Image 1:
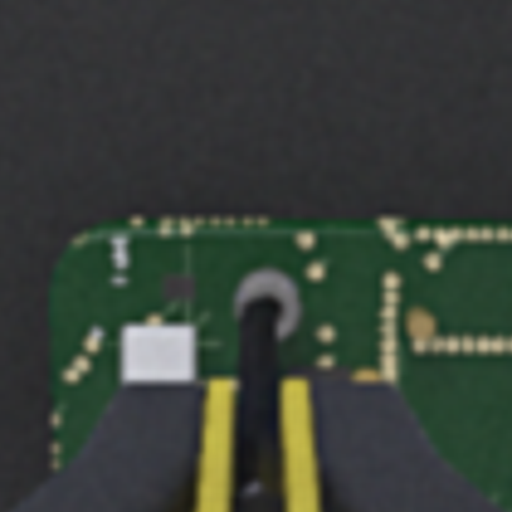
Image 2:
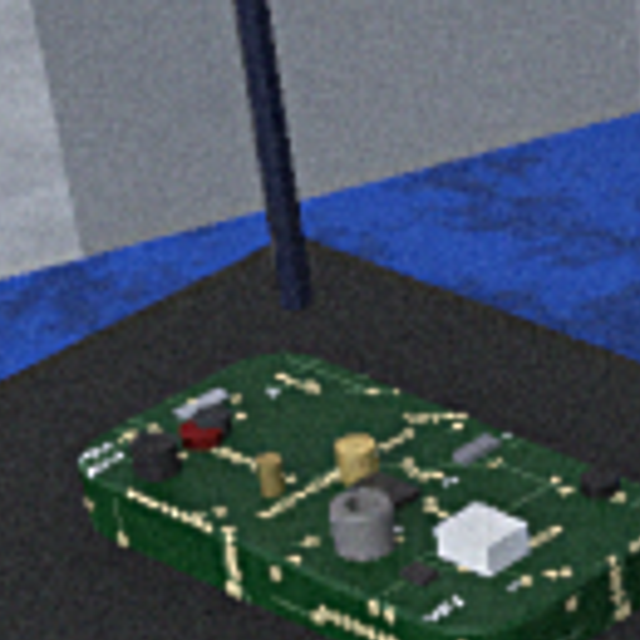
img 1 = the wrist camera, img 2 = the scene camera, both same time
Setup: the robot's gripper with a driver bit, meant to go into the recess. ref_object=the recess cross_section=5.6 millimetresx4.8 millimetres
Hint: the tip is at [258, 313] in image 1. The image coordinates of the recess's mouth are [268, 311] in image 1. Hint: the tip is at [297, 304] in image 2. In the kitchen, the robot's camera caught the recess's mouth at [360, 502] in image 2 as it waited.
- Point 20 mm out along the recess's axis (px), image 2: [342, 383]
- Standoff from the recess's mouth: 36.0 mm
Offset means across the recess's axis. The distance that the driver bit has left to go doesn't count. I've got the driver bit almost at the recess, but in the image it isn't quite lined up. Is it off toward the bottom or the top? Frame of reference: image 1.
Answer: top
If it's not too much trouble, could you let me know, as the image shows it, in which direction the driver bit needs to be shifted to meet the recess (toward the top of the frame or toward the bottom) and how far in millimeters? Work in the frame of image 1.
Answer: Toward the bottom of the frame, 7.4 mm
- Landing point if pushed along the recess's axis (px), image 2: [332, 526]
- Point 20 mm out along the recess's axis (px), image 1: [268, 342]
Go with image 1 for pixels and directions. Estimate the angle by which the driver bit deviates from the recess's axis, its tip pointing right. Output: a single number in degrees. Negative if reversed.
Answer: 0
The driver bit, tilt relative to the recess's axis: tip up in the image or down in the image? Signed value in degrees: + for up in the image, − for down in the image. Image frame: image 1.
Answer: 0
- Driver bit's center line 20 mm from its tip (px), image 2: [276, 170]
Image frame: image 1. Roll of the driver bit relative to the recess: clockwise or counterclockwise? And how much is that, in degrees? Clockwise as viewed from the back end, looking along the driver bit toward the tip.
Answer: Unclear from this view: probably between 21° clockwise and 13° counterclockwise. I'd look again from closer, or from another side.
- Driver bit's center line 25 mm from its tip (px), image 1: [258, 362]
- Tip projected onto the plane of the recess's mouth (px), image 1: [258, 262]
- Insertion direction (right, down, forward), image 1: [0.00, -0.25, 0.97]
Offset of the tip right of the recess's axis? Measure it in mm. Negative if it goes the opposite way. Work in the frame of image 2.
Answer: -4.7
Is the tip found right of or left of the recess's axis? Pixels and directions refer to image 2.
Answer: Left
